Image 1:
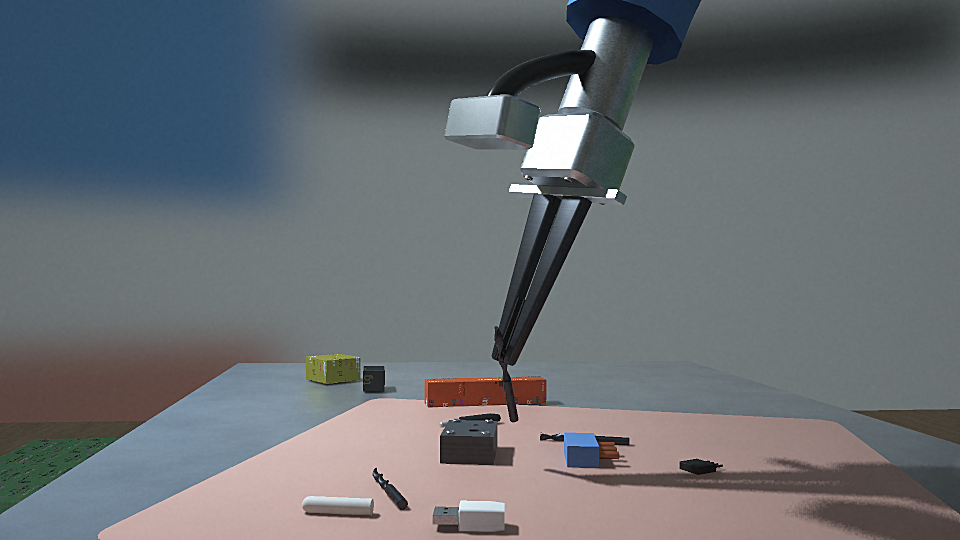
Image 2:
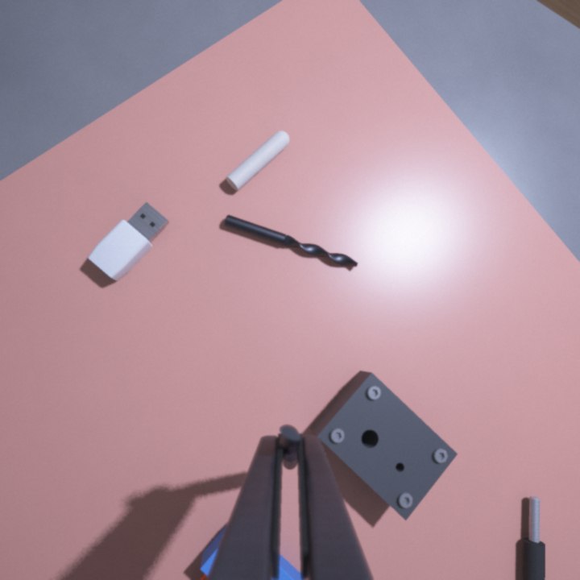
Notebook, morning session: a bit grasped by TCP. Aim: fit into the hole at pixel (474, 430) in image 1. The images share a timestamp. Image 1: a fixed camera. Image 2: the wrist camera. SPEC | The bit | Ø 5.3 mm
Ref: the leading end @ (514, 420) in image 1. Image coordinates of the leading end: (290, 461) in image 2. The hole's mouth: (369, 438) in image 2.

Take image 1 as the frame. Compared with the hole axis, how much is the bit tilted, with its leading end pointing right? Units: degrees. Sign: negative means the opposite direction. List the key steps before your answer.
Leading end at (514, 420)
50 mm back along its center line: (499, 345)
If it were straight, that would be at (515, 337)
The difference has a component of 15.8 px left
At about 1.69 px/mm, that's 15.8 / 1.69 = 9.3 mm
Its back end leans asin(9.3 / 50) = 11° that way, so its leading end points right
Answer: 11

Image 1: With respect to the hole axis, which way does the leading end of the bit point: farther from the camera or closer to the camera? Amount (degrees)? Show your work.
If it were straight, the bit would be seen about 78° from end-on
It's seen about 61° from end-on
Its back end leans 78 - 61 = 17° closer to the camera, so its leading end points farther from the camera
Answer: Farther, 17 deg

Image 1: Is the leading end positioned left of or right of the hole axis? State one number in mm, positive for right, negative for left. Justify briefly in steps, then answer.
Leading end at (514, 420), hole at (474, 430)
Gap along the axis ≈ 11.1 mm
Pushed straight in, it lands at (514, 439)
Its miss has a component of 40.1 px right
Scale that way ≈ 1.62 px/mm
Offset = 40.1 / 1.62 = 24.8 mm
Answer: 24.8

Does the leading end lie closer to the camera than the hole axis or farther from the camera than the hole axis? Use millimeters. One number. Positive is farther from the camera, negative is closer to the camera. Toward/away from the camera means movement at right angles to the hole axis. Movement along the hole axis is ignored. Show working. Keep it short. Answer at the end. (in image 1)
Image 1: leading end at (514, 420), hole at (474, 430)
Image 2: leading end at (290, 461), hole at (369, 438)
Let g be the gap along the axis, d the offset away from image 1's camera, and s the offset to the right in image 1
s ≈ 24.7 mm
In image 1 it looks 6.0 mm out along the axis: 0.98 g + 0.21 d - 0.01 s = 6.0
In image 2 it looks -19.1 mm out along the axis: 0.34 g + 0.93 d - 0.1 s = -19.1
Solving: g = 11.1 mm, d = -21.9 mm
Answer: -21.9
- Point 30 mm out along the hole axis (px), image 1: (474, 383)
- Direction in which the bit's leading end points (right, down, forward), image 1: [0.18, 0.94, 0.30]
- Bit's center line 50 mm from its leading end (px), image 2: (290, 440)
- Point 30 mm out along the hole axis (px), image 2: (398, 458)
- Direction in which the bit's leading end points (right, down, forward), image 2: [0.00, 0.46, 0.89]
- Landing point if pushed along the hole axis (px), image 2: (286, 454)

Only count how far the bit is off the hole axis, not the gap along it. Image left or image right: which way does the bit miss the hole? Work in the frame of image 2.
Image left
